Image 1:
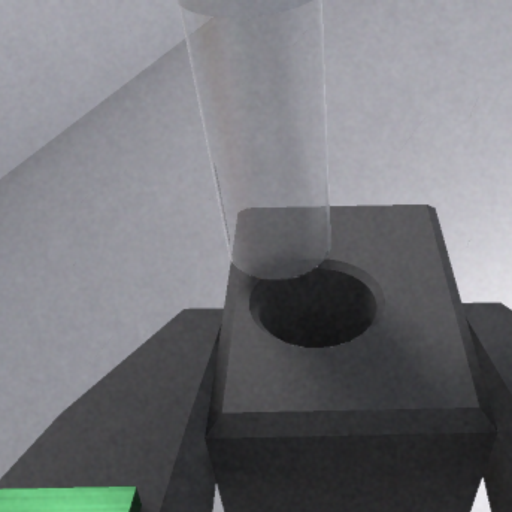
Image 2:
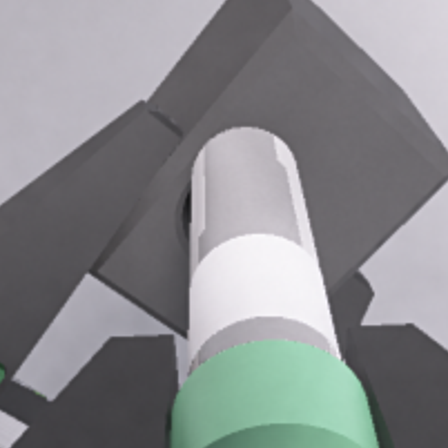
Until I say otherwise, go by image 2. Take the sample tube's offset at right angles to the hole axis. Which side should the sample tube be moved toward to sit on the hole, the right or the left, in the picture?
left
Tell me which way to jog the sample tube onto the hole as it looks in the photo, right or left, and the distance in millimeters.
Left, 2 millimeters
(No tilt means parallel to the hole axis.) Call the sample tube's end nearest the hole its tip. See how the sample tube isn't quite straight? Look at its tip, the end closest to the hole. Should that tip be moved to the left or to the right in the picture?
Left
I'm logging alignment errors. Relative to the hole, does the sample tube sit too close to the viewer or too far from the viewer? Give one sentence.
It sits too close to the viewer.
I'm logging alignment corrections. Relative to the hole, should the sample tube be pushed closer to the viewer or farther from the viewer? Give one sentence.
It should be pushed farther from the viewer.
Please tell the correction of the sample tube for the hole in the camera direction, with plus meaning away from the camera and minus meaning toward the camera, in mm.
+9 mm
